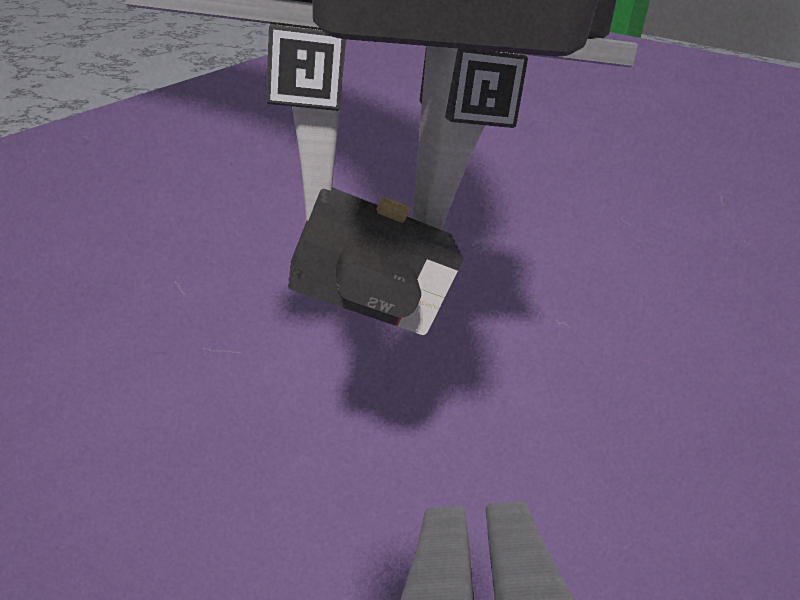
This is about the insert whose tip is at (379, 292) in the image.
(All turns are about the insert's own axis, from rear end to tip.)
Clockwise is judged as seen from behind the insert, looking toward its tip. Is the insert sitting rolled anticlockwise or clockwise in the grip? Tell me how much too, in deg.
17° anticlockwise

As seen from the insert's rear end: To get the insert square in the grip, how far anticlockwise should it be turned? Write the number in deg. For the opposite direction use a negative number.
-17

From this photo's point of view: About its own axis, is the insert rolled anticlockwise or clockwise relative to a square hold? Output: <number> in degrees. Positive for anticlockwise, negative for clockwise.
-17
